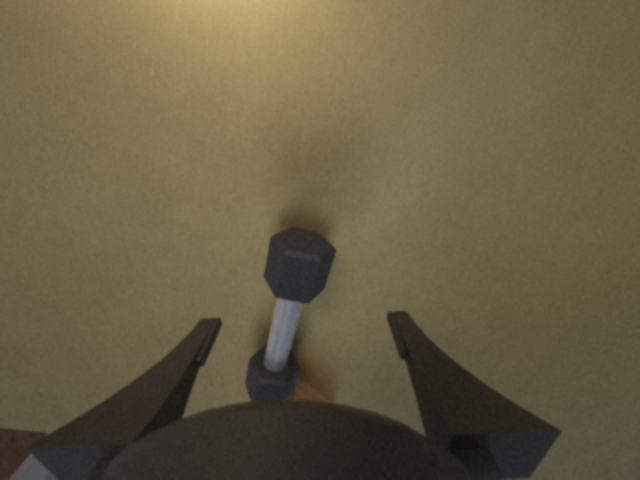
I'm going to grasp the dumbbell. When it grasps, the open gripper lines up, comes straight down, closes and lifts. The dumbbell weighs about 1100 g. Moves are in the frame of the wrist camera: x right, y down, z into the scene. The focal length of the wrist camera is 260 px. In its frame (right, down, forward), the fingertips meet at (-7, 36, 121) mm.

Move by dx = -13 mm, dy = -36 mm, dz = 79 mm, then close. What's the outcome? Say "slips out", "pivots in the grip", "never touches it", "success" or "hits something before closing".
slips out

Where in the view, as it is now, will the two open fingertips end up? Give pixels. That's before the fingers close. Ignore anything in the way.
(244, 242) and (344, 238)

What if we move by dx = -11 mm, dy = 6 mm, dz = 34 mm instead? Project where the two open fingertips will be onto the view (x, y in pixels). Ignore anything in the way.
(225, 312) and (353, 308)

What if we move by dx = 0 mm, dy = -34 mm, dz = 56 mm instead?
(252, 245) and (365, 241)

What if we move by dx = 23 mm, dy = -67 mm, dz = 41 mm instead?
(284, 192) and (407, 187)

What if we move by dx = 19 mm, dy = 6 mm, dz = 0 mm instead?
(261, 334) and (426, 328)
